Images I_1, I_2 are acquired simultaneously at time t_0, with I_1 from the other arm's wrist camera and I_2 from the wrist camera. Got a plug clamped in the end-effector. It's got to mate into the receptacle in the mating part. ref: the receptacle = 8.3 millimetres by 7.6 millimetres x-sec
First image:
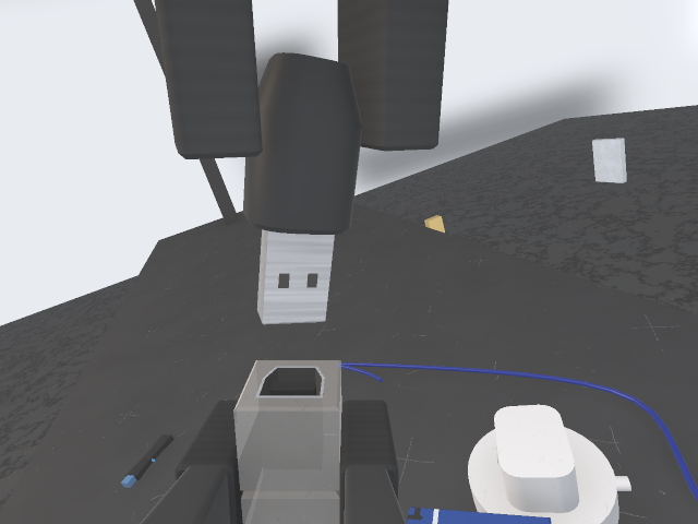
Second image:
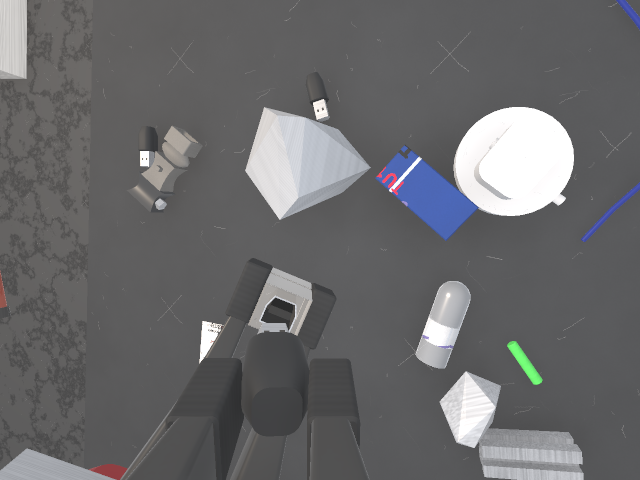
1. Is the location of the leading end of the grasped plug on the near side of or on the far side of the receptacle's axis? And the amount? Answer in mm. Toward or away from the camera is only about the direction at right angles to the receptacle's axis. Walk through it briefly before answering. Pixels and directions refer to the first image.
The first image: leading end at [288, 312], receptacle at [293, 380]
The second image: leading end at [273, 336], receptacle at [279, 313]
Let g be the gap along the axis, d the offset away from the first image's camera, and s the offset to the right in the first image
s ≈ -0.3 mm
In the first image it looks 8.8 mm out along the axis: 0.86 g + 0.51 d = 8.8
In the second image it looks 5.7 mm out along the axis: 0.31 g - 0.95 d + 0.03 s = 5.7
Solving: g = 11.6 mm, d = -2.2 mm
Final answer: 2.2 mm to the near side

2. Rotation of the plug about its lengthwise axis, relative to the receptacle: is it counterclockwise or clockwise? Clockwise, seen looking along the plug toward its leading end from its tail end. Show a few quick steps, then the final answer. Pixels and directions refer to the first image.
Across its leading end, its midline runs from [257, 313] to [317, 311]
Matched to the receptacle, that would run from [258, 309] to [318, 315]
So it's rolled about 20° counterclockwise
Final answer: Counterclockwise

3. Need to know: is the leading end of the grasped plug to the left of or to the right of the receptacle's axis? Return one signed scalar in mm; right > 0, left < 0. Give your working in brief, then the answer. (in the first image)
Leading end at [288, 312], receptacle at [293, 380]
Gap along the axis ≈ 11.6 mm
Pushed straight in, it lands at [291, 389]
Its miss has a component of 2.0 px left
Scale that way ≈ 7.1 px/mm
Offset = 2.0 / 7.1 = 0.3 mm
Final answer: -0.3
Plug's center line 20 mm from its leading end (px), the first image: [301, 157]
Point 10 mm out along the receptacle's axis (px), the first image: [290, 316]
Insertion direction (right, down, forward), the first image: [0.00, 0.97, 0.26]
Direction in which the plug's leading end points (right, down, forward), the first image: [-0.11, 0.96, 0.26]
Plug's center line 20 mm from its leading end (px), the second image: [275, 379]
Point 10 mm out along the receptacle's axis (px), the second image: [277, 326]
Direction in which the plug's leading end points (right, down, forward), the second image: [-0.14, -0.16, 0.98]
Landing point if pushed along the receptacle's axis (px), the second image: [277, 321]
